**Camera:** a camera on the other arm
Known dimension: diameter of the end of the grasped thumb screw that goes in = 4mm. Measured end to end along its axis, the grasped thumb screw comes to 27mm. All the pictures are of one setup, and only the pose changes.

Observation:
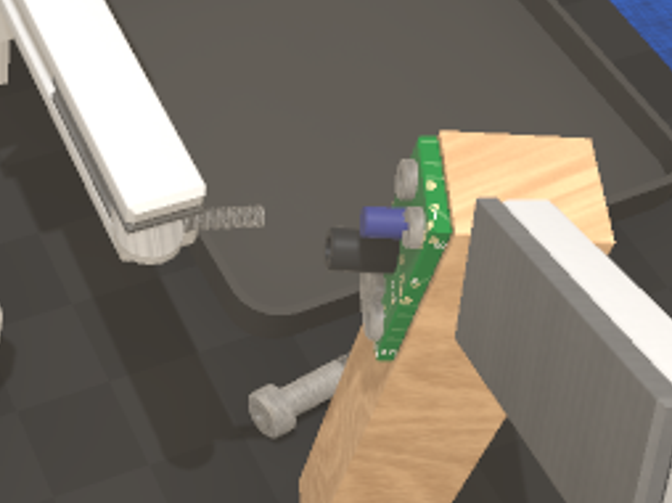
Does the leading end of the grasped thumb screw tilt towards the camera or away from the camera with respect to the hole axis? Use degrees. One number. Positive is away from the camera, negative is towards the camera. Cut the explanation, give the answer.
4
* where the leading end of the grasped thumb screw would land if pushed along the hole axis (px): (326, 219)
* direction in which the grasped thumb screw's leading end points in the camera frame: [1.00, -0.05, 0.03]

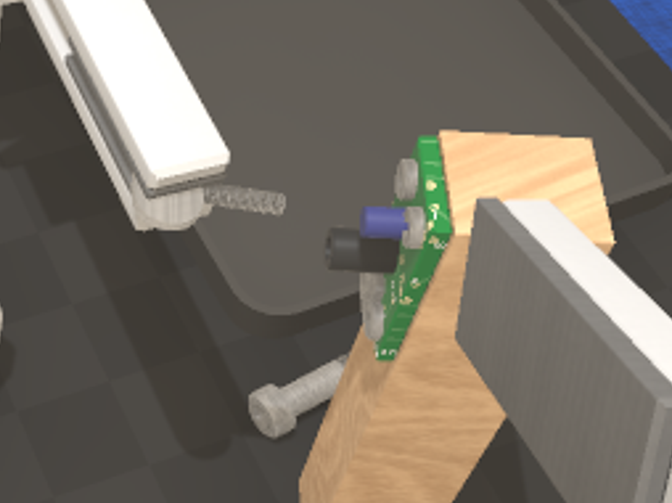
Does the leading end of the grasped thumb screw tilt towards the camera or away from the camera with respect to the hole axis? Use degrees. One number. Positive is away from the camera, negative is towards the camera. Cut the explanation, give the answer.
7
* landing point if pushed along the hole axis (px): (332, 207)
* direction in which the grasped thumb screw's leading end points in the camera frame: [0.99, 0.14, 0.08]

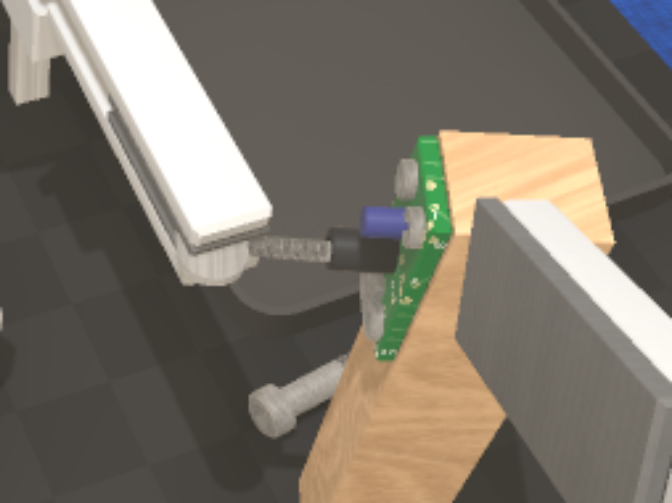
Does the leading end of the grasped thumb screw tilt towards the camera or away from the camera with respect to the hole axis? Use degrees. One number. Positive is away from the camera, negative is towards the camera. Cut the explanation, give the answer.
2
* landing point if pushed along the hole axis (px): (330, 251)
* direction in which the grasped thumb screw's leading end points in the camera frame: [1.00, 0.08, -0.01]

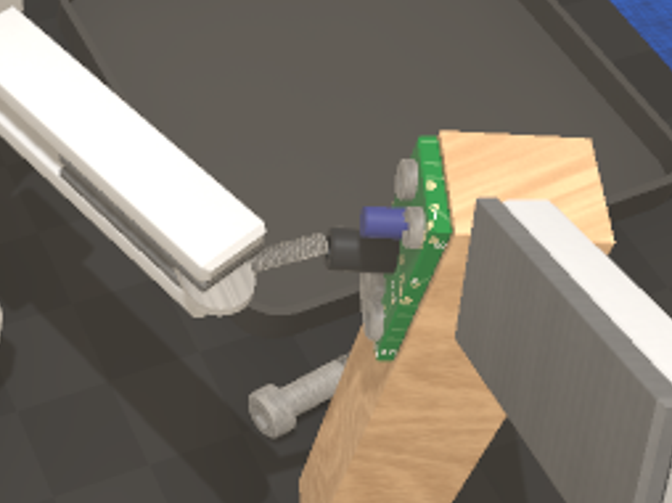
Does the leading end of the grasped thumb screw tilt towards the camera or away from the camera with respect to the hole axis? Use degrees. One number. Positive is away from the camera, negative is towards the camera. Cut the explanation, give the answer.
10
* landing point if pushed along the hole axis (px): (327, 243)
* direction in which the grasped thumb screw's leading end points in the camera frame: [0.96, -0.24, 0.12]

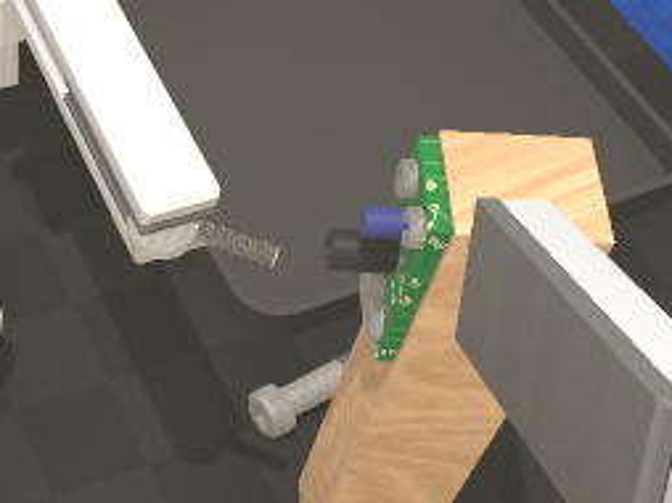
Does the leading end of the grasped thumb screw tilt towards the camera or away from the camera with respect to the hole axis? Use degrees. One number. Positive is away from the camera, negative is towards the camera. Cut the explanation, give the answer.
-13
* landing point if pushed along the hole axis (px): (329, 260)
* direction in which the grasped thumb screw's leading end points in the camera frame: [0.90, 0.35, -0.25]

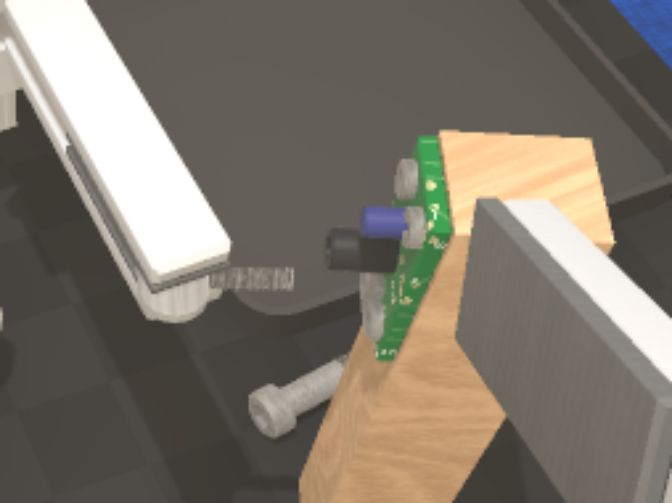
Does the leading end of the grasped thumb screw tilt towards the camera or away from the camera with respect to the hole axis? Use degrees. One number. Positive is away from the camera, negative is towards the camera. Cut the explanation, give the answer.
0
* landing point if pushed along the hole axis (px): (330, 281)
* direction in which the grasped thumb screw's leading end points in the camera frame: [1.00, 0.01, -0.05]

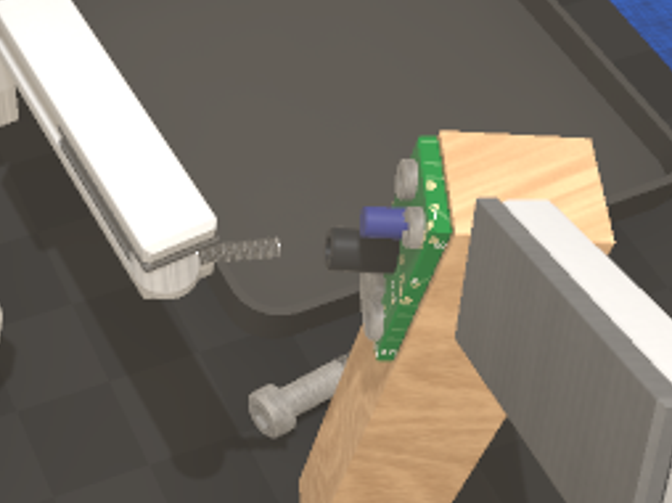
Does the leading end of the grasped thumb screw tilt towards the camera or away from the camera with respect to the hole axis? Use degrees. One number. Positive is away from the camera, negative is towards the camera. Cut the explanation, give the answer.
-4
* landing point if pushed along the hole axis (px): (319, 249)
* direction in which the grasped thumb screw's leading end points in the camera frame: [0.99, -0.08, -0.12]
